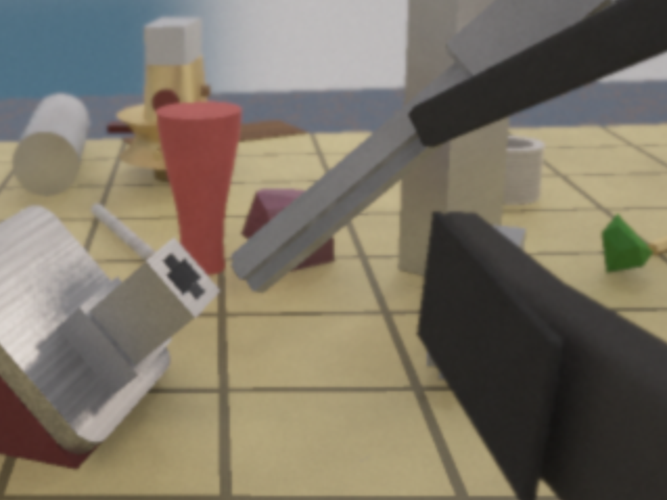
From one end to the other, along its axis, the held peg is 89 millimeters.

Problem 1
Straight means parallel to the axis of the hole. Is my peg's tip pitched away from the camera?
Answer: No.
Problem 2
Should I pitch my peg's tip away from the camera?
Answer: Yes.
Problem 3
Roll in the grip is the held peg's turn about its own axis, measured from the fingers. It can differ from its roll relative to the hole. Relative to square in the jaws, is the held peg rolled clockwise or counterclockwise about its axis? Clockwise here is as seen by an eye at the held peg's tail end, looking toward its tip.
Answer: Clockwise
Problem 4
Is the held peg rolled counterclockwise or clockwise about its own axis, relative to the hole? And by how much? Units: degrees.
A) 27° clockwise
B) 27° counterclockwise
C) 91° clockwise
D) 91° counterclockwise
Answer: A
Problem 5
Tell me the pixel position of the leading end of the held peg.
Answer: [245, 275]
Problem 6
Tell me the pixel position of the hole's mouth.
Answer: [184, 276]
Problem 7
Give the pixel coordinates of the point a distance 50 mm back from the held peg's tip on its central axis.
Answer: [427, 122]
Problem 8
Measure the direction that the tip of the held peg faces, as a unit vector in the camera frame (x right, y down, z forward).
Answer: [-0.69, 0.63, 0.36]
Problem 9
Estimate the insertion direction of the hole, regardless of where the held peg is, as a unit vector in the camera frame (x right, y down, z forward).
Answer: [-0.64, 0.58, 0.50]
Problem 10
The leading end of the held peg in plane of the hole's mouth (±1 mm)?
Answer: No
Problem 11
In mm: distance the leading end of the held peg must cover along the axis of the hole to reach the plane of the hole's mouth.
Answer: 11.6 mm
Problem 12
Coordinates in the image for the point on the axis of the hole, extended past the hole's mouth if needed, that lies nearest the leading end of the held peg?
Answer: [219, 246]
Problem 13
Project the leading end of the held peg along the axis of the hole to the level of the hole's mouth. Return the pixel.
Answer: [209, 304]
